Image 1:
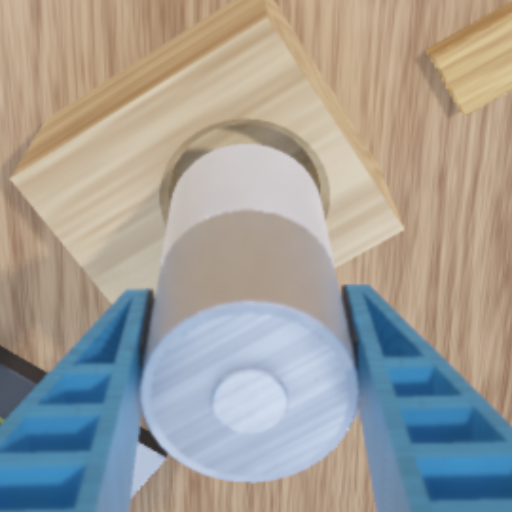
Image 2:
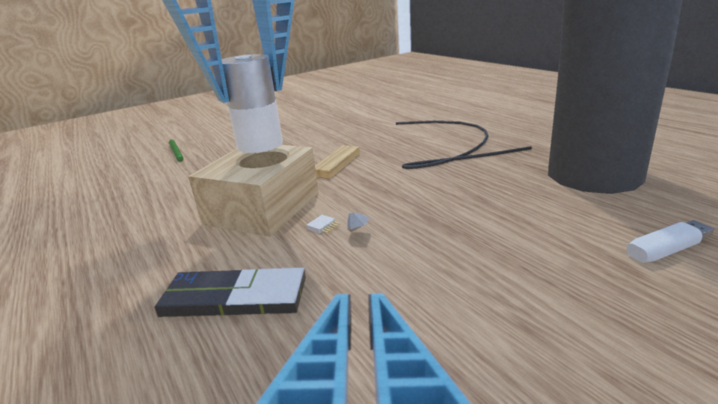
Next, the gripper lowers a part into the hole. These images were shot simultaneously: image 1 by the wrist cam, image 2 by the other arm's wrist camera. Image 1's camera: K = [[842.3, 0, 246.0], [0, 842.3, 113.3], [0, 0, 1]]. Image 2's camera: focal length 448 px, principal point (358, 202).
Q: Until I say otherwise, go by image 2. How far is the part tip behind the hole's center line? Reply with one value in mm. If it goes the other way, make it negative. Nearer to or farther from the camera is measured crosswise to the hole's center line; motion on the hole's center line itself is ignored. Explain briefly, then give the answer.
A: Image 2: tip at (260, 145), hole at (262, 157)
Image 1: tip at (245, 213), hole at (244, 198)
Let g be the gap along the axis, d the offset away from image 2's camera, and s the offset to the right in image 2
s ≈ -0.2 mm
In image 2 it looks 9.3 mm out along the axis: 0.94 g + 0.34 d = 9.3
In image 1 it looks 3.1 mm out along the axis: 0.44 g - 0.85 d + 0.31 s = 3.1
Solving: g = 9.5 mm, d = 1.2 mm
Final answer: 1.2

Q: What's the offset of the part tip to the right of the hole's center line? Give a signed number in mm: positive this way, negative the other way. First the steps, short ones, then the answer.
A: Tip at (260, 145), hole at (262, 157)
Gap along the axis ≈ 9.5 mm
Pushed straight in, it lands at (262, 157)
Its miss has a component of 0.3 px to the left
Scale that way ≈ 1.39 px/mm
Offset = 0.3 / 1.39 = 0.2 mm
Final answer: -0.2

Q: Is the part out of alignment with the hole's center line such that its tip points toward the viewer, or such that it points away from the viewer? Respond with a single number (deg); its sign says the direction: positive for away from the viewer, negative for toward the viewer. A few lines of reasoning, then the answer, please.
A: If it were straight, the part would be seen about 72° from end-on
It's seen about 72° from end-on
Its back end leans 72 - 72 = 0°
Final answer: 0
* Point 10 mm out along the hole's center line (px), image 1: (245, 218)
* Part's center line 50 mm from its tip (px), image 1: (248, 353)
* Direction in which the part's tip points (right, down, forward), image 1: [-0.01, -0.34, 0.94]
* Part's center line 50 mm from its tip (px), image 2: (246, 75)
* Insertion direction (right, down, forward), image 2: [0.08, 0.89, 0.45]
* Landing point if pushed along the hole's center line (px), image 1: (245, 194)
